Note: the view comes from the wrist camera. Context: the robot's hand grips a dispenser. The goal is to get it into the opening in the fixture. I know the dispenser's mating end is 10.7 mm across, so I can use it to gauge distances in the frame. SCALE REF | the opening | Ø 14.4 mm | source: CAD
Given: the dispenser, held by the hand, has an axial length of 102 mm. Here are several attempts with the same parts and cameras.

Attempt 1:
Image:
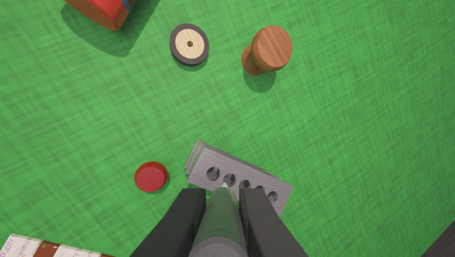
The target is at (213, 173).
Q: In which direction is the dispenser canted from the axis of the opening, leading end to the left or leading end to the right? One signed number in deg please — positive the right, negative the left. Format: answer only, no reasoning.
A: 17.0
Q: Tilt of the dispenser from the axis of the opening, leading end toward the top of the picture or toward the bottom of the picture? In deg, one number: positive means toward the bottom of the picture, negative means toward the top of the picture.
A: 12.7
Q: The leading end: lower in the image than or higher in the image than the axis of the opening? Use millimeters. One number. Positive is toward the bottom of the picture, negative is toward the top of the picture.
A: -2.1
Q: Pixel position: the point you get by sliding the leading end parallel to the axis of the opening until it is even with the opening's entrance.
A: (215, 171)
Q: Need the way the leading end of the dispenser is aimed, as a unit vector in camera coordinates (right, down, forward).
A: [0.00, 0.13, 0.99]

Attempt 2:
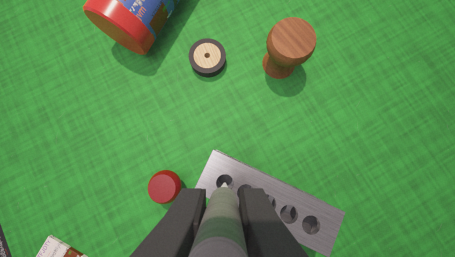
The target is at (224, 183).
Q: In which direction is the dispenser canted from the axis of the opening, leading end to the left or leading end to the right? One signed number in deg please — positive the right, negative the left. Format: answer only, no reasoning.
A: 0.0
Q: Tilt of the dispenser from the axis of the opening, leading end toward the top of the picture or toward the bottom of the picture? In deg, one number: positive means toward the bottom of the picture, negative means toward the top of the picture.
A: 0.0
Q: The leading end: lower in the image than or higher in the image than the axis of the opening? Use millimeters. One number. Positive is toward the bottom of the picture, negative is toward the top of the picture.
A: 0.5
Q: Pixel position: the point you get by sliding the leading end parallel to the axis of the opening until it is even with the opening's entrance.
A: (224, 183)
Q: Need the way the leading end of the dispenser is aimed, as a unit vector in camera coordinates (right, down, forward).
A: [0.00, 0.13, 0.99]

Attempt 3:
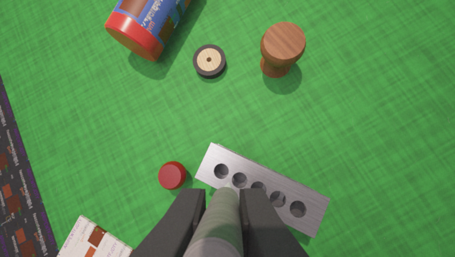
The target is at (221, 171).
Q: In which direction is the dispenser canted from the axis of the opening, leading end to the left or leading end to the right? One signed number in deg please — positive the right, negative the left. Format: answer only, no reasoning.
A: -2.4
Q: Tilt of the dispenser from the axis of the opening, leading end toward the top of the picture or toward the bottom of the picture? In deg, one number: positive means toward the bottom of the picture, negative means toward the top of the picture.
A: -0.1
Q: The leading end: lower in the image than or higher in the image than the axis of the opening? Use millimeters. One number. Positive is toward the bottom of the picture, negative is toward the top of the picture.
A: 7.5
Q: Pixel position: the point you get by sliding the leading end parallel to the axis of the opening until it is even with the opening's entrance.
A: (230, 179)
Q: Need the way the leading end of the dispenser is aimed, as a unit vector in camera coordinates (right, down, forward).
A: [0.04, 0.13, 0.99]

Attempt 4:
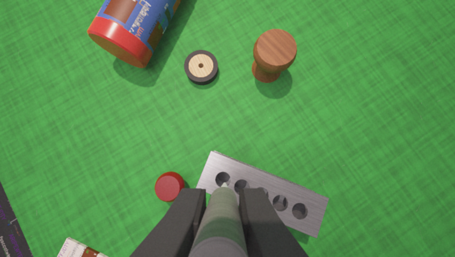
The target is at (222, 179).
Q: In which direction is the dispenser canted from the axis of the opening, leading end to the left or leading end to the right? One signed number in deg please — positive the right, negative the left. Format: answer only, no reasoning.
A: 0.0
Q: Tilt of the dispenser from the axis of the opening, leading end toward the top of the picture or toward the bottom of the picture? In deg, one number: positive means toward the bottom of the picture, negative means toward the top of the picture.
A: 0.0
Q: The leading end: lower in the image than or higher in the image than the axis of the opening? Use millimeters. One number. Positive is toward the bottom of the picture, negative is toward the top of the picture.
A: 0.1
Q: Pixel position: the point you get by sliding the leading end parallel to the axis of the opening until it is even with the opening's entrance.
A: (225, 179)
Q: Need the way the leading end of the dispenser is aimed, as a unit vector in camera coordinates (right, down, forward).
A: [0.00, 0.13, 0.99]

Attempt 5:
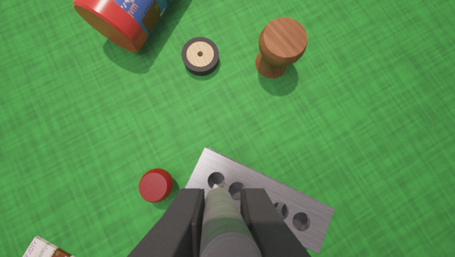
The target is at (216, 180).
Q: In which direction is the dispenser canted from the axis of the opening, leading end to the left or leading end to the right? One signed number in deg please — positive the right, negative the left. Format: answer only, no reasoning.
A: -4.5
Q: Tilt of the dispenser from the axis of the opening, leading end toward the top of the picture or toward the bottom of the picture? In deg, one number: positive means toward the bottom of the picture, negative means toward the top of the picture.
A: 0.9
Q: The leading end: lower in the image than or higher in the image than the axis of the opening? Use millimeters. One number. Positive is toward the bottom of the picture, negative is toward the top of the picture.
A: 3.6
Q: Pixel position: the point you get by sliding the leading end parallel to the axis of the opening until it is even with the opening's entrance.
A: (215, 185)
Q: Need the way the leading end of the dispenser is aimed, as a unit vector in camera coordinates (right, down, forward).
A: [-0.11, 0.15, 0.98]
